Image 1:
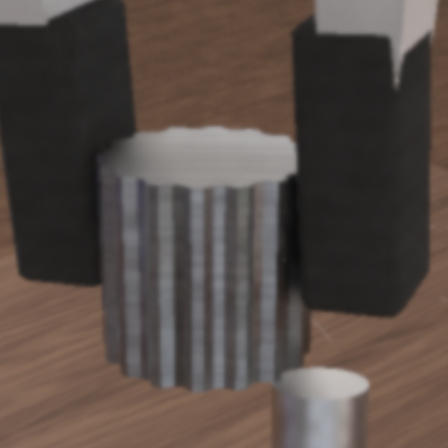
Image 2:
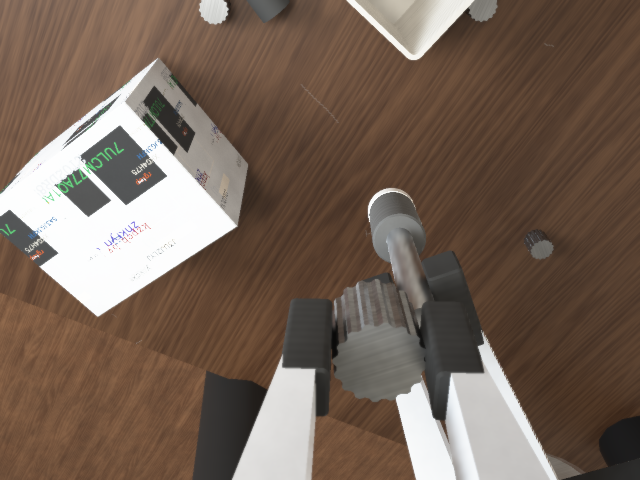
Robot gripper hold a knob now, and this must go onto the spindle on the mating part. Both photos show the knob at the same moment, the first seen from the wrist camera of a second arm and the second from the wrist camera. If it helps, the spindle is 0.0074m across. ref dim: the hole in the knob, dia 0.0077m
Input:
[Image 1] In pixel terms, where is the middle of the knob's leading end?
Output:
(207, 347)
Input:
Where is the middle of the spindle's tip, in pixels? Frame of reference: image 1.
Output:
(320, 383)
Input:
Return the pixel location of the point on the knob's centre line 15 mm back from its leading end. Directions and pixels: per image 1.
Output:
(206, 164)
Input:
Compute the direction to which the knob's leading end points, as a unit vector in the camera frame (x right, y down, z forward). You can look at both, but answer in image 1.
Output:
[-0.01, 0.91, 0.42]
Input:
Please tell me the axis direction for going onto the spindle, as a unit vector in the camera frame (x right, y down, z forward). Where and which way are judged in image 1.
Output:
[0.00, 0.95, 0.31]
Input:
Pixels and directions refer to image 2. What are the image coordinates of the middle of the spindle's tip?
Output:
(422, 324)
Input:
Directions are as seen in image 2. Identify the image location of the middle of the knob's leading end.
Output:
(372, 316)
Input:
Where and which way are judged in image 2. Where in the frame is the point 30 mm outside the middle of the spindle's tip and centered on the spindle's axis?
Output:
(447, 411)
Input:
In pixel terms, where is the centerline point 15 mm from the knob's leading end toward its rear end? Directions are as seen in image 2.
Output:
(379, 361)
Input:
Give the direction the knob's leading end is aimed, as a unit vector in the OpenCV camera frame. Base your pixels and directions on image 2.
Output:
[-0.01, -0.40, 0.91]
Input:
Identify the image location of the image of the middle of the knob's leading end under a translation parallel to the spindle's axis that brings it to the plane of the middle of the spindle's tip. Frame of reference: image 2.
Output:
(371, 313)
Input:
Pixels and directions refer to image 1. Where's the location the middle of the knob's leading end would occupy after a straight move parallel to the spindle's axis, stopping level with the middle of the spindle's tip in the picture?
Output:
(207, 360)
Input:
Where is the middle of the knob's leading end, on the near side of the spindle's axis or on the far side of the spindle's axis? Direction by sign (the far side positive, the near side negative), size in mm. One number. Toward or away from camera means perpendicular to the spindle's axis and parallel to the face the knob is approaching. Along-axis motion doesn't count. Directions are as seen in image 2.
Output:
-4.2
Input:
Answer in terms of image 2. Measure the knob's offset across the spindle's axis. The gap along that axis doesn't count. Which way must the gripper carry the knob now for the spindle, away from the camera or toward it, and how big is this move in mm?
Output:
Away from the camera, 4.2 mm.
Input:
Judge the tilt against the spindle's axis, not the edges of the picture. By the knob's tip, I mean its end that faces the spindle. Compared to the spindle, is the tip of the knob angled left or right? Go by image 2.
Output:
Left.
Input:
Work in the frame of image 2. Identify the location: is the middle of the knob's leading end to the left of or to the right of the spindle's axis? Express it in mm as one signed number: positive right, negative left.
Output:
-9.5
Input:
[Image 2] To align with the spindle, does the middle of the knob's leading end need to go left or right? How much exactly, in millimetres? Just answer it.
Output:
right, 9.5 mm
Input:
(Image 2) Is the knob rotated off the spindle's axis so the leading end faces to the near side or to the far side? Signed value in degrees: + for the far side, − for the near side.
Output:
-7
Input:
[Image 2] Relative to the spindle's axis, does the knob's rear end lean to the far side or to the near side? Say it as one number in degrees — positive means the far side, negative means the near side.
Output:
7
